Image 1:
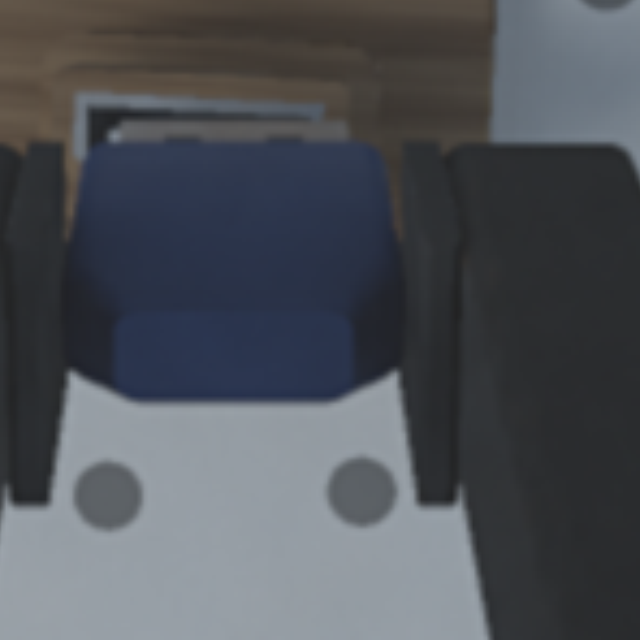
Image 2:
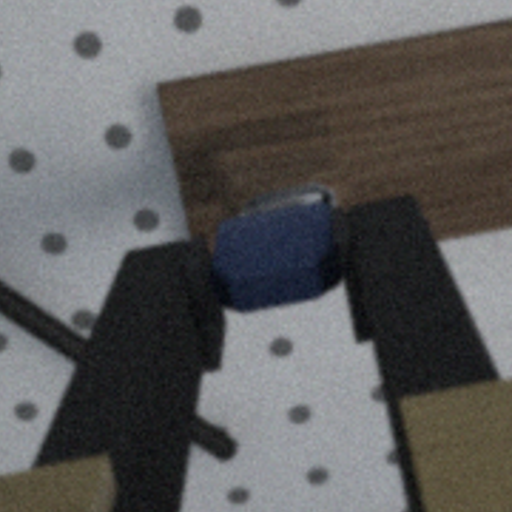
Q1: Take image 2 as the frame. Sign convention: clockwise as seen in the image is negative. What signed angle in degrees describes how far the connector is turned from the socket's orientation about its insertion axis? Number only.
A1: 2
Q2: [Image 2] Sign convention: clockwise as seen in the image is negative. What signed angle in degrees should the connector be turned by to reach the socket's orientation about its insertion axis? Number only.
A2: -2
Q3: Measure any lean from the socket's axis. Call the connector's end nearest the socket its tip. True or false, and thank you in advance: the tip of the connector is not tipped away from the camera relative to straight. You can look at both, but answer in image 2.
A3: False
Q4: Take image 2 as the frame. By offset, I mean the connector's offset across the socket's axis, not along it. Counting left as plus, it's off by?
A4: 2.5 mm
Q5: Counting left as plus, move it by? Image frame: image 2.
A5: -2.5 mm
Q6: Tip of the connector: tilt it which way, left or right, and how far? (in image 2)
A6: 3° to the left
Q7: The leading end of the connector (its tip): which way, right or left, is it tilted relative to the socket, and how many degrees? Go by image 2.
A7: Right, 3°
